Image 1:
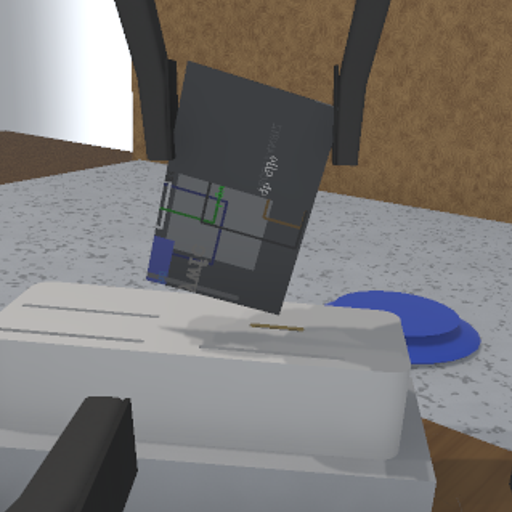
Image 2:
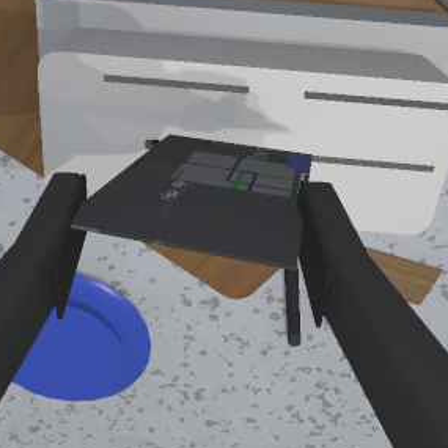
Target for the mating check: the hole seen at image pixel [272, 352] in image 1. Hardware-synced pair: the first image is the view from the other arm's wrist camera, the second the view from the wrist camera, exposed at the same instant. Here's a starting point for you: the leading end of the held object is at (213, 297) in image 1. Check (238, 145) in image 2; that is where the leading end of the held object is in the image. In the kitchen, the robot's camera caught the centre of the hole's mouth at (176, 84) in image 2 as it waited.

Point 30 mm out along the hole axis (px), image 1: (277, 278)
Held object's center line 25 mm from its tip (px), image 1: (227, 242)
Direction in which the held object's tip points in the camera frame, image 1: [-0.29, 0.80, 0.52]
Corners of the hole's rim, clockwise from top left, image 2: (103, 74), (249, 86), (248, 93), (103, 81)
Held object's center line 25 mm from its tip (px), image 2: (225, 164)
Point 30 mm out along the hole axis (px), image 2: (167, 114)
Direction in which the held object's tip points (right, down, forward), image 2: [0.25, -0.23, 0.94]
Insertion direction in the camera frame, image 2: [0.06, -0.42, 0.91]
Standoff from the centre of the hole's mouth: 14.2 mm
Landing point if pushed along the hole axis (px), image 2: (238, 129)
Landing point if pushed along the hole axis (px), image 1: (212, 330)
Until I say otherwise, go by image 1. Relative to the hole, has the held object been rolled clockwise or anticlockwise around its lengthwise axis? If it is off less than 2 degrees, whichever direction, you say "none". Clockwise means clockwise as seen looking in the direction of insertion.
none
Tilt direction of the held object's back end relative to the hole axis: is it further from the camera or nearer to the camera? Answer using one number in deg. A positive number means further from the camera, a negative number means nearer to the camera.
-11
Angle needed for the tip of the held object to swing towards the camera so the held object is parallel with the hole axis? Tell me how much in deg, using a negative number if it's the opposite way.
11
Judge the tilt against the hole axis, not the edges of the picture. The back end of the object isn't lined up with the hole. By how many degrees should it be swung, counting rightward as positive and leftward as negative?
-11°
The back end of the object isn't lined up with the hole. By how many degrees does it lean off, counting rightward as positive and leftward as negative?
+11°
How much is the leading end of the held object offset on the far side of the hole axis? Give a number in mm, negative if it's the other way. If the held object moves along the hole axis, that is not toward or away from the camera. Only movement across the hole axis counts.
19.0
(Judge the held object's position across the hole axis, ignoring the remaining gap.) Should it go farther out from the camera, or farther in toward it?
Farther in toward the camera, 19.0 mm.
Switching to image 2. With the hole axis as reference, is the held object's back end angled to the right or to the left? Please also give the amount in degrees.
12 degrees left
